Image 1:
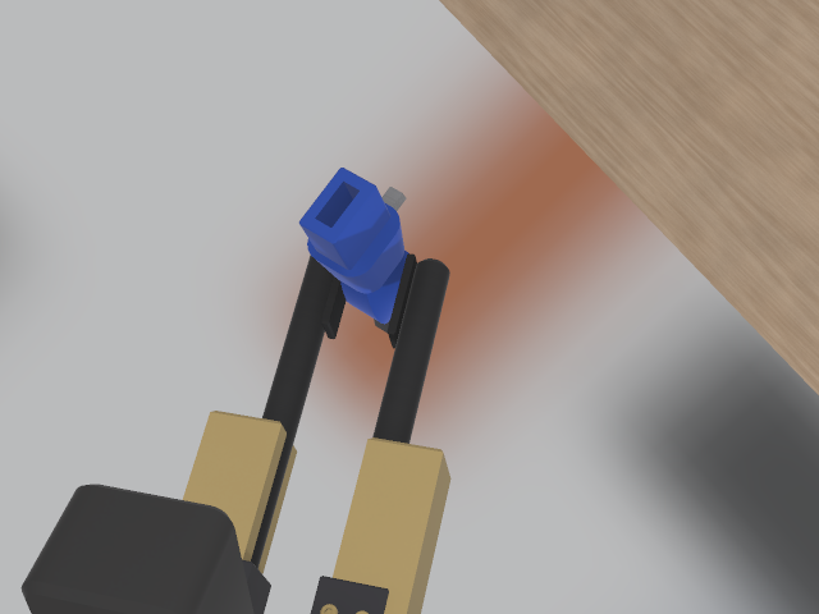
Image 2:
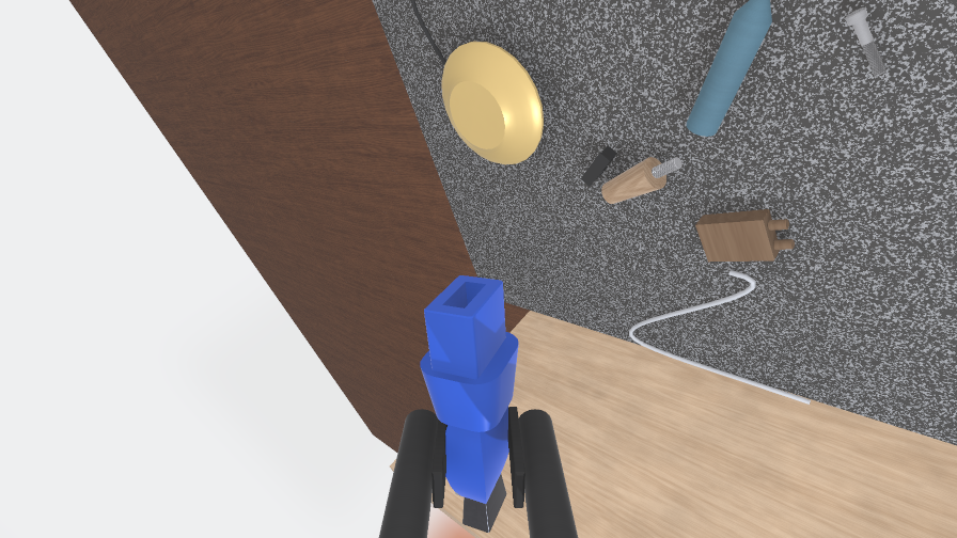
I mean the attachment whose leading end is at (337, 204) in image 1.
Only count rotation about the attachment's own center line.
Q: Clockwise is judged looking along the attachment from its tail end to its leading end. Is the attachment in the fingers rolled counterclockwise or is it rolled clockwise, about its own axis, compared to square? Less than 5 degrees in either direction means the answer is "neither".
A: counterclockwise
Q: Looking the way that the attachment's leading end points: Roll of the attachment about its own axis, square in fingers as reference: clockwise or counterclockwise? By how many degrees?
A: 24 degrees counterclockwise
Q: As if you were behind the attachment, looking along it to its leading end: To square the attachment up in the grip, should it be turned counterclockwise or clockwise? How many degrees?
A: 24 degrees clockwise
